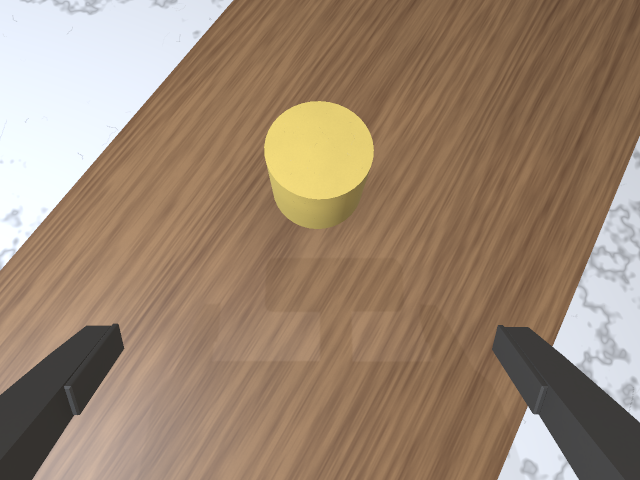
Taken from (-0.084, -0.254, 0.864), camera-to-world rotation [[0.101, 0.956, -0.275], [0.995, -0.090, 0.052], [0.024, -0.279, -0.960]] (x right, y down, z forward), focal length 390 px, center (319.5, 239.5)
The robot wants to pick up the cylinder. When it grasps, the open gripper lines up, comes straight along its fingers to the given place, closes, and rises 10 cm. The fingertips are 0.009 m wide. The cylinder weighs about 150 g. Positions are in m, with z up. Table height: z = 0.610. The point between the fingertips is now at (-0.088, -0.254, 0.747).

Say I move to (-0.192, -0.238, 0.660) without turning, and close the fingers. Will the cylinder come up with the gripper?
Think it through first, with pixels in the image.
Open fingertips: (225, 154) and (411, 157)
Their height above the table: 0.050 m
Way in: clear.
The fingers overlap it by 0.008 m from their tips.
Width at the pads: 0.062 m
Once gripped, the pads press on it head-on.
Weight: about 150 g
Center of mass: (318, 169)
The pads can hold that.
Answer: Yes.

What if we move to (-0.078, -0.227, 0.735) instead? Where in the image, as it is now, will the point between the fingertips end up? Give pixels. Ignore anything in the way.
(396, 361)

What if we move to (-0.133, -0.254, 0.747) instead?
(297, 195)

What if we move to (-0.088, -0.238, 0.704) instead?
(347, 337)

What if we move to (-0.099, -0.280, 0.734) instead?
(226, 312)
